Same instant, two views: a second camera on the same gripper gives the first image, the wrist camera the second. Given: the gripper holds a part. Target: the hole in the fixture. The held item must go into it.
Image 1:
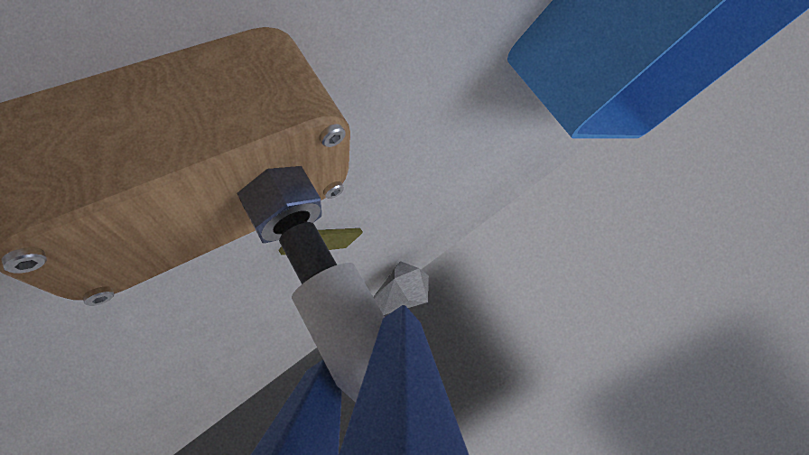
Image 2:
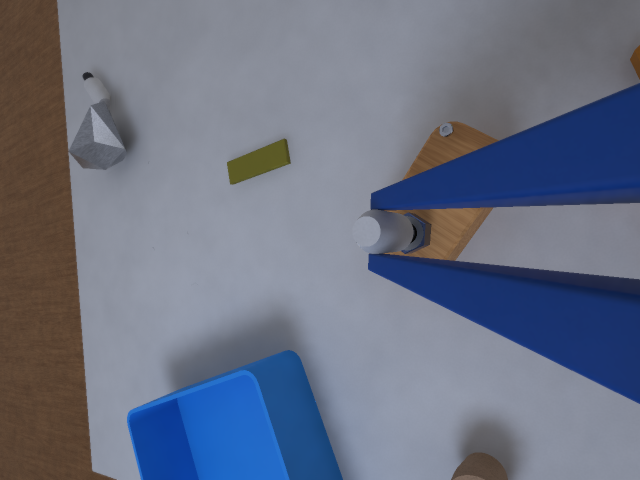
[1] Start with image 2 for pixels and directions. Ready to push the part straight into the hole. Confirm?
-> Yes. It's lined up and straight, so push it straight in.
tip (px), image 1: (294, 228)
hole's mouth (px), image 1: (291, 222)
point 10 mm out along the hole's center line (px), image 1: (312, 259)
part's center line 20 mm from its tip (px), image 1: (337, 306)
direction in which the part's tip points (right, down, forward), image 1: [-0.52, -0.81, 0.28]
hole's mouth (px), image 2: (406, 233)
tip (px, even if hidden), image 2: (405, 232)
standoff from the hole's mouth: 1.7 mm
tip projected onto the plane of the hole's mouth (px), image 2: (406, 232)
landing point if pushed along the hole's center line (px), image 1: (291, 222)
